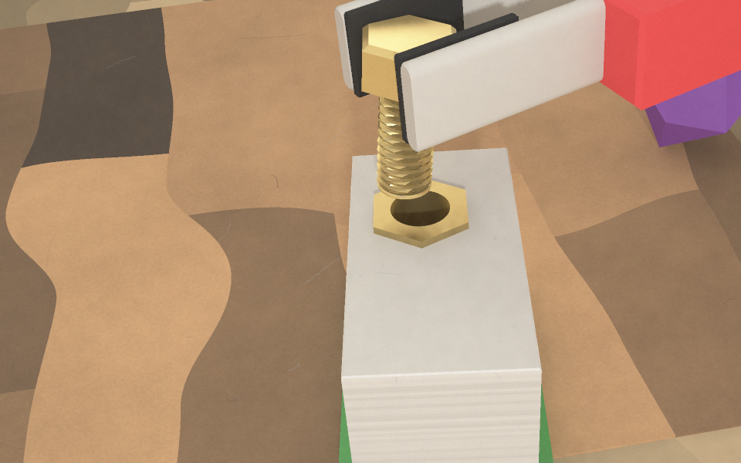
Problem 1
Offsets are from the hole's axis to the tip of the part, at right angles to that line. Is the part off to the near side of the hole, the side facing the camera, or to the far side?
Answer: near
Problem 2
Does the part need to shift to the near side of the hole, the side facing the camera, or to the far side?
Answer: far
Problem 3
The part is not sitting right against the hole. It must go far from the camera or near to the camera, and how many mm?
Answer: Far from the camera, by 1.4 mm.
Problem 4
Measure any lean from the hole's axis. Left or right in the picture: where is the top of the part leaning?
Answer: Right
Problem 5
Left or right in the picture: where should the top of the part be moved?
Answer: Left
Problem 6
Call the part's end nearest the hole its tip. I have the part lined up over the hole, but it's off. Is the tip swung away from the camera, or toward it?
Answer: Toward the camera.
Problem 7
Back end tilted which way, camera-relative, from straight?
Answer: Away from the camera.
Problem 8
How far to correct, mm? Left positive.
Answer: -3.2 mm
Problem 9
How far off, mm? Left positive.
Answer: 3.2 mm
